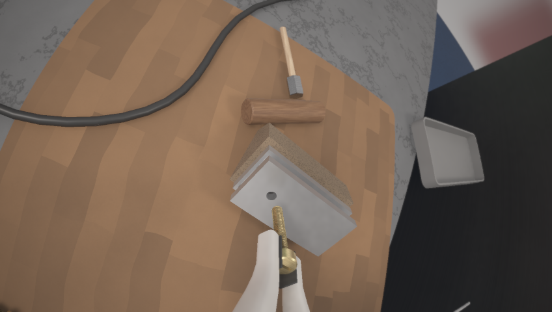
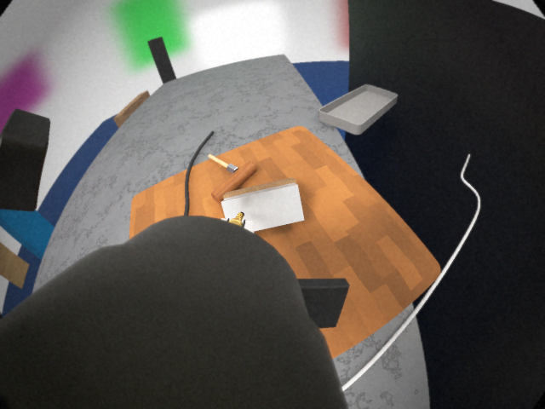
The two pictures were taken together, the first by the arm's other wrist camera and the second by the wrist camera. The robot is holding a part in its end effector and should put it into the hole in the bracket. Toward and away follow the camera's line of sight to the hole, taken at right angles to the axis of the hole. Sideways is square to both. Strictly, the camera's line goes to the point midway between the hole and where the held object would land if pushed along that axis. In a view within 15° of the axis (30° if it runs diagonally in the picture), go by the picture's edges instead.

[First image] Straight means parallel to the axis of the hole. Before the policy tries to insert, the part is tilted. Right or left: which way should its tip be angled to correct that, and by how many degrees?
Right, 3 degrees
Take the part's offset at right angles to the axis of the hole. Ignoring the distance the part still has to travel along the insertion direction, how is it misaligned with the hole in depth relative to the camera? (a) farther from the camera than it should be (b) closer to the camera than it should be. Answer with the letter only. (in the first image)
b
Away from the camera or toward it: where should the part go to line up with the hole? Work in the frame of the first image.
Away from it
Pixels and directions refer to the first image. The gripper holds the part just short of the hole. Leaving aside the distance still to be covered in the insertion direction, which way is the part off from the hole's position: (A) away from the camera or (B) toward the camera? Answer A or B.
B
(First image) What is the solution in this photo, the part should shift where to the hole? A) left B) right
A
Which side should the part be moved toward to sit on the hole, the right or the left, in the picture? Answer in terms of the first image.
left
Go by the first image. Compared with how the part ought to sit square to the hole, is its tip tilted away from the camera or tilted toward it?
Away from the camera
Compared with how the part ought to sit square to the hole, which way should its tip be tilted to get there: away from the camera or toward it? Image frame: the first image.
Toward it
